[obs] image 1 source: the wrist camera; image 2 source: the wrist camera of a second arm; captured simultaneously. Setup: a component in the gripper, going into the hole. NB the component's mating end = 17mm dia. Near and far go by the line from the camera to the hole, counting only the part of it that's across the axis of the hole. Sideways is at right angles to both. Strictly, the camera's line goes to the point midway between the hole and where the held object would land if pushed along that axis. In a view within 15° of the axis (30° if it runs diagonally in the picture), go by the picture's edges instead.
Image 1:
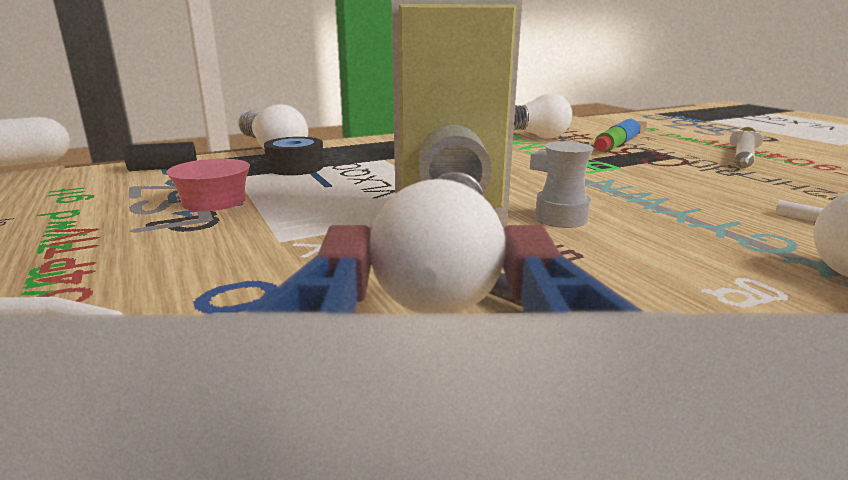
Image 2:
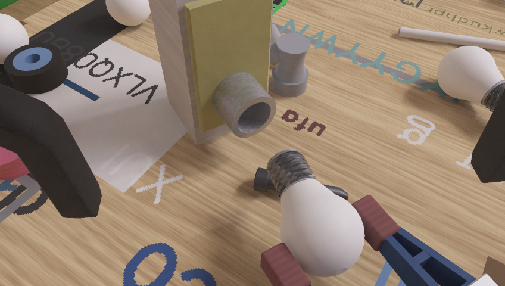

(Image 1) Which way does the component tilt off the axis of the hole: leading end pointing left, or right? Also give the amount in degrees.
right, 10°
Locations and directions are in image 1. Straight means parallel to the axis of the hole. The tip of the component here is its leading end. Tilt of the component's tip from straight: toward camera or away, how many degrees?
Away, 3°
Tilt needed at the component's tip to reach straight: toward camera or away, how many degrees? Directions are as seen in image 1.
Toward, 3°
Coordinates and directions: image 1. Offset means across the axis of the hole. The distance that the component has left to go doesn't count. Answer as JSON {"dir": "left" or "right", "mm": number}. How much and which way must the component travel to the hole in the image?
{"dir": "right", "mm": 1.9}
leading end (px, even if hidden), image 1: x=455, y=198
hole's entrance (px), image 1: x=455, y=172
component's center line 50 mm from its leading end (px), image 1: x=426, y=274
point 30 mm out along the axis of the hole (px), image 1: x=463, y=200
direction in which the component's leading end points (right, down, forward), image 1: [0.17, -0.38, 0.91]
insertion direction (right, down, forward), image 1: [-0.02, -0.39, 0.92]
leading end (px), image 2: x=284, y=161
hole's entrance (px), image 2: x=254, y=117
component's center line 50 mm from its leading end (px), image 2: x=339, y=267
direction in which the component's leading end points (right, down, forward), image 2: [-0.34, -0.72, 0.61]
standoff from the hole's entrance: 27.8 mm
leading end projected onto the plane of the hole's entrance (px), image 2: x=250, y=119
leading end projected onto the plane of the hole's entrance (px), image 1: x=450, y=172
